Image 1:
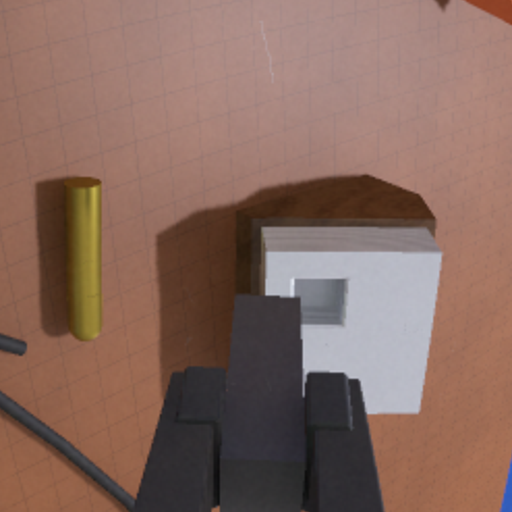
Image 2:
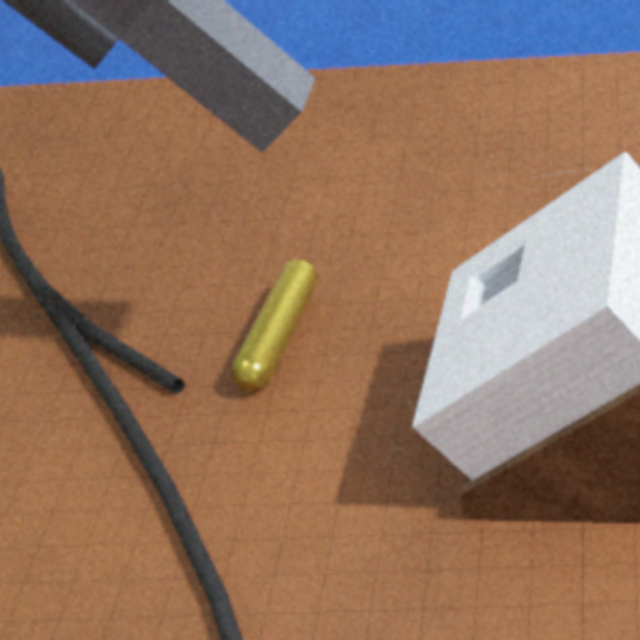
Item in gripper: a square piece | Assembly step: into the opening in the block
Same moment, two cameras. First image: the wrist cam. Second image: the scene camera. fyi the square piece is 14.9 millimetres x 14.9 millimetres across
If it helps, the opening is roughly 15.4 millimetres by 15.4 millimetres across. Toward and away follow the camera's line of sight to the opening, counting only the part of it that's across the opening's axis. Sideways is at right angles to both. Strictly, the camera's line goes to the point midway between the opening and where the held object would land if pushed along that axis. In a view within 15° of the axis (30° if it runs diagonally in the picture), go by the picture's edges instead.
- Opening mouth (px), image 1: (318, 303)
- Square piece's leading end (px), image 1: (266, 323)
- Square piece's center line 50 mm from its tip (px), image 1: (262, 463)
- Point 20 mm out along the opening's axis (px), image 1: (328, 337)
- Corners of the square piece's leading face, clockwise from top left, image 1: (235, 294), (300, 296), (297, 351), (234, 349)
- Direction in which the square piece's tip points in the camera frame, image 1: [0.09, -0.58, 0.81]
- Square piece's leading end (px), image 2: (288, 115)
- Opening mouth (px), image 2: (493, 278)
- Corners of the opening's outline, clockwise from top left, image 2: (473, 275), (523, 241), (515, 280), (464, 315)
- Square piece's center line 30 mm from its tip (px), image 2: (176, 23)
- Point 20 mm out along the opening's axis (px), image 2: (432, 215)
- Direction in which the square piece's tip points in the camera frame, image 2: [0.71, 0.52, 0.47]
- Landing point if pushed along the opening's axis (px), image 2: (442, 268)
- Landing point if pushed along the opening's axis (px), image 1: (252, 236)
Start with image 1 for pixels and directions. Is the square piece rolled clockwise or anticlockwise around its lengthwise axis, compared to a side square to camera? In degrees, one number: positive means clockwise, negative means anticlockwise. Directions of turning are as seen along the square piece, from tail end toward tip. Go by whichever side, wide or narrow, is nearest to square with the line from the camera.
+0.6
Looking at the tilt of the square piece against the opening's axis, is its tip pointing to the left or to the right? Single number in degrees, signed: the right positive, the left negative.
+5.7
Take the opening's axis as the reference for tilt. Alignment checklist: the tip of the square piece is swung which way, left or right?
right
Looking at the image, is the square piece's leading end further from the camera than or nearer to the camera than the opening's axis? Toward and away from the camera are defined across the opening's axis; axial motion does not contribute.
Nearer
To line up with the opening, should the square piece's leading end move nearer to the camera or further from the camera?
Further
